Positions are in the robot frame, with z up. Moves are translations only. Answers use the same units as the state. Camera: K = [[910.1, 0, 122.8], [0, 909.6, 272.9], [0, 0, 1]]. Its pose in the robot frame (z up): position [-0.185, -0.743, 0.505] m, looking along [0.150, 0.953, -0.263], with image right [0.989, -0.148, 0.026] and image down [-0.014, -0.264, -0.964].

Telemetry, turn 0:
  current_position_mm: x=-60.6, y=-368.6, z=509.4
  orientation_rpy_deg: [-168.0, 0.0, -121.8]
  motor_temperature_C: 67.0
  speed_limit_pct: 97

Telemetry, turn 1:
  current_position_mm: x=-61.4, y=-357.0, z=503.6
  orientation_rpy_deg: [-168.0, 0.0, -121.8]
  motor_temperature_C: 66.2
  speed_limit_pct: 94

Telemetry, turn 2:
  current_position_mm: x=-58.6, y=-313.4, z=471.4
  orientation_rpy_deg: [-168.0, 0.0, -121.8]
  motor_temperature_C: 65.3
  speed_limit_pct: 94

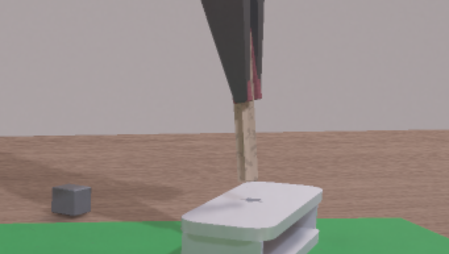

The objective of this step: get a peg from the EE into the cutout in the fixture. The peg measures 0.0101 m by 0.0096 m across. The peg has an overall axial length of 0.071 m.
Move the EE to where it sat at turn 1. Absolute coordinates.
x=-61.4, y=-357.0, z=503.6
